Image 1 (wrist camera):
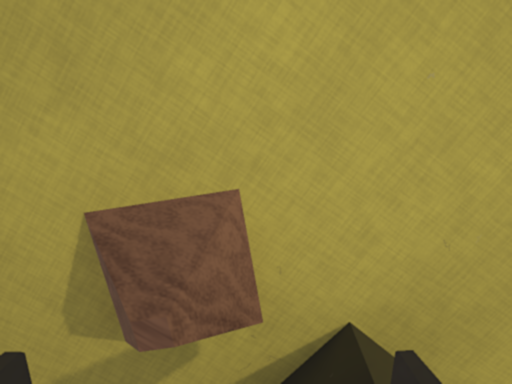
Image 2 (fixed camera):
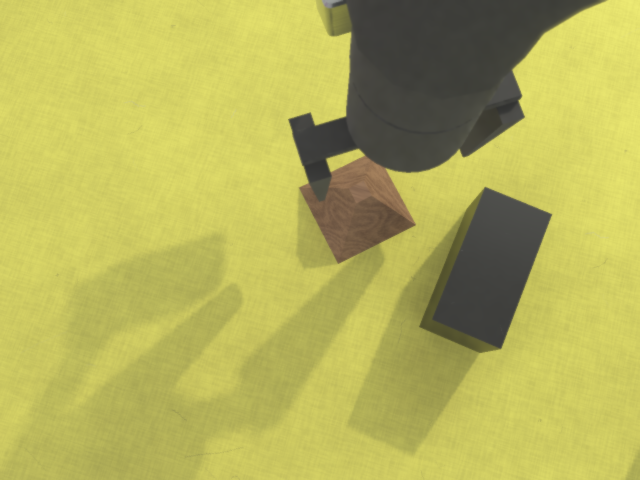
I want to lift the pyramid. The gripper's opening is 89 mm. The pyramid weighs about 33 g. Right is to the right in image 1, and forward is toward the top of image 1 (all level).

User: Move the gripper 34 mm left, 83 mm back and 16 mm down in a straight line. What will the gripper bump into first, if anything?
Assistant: The block
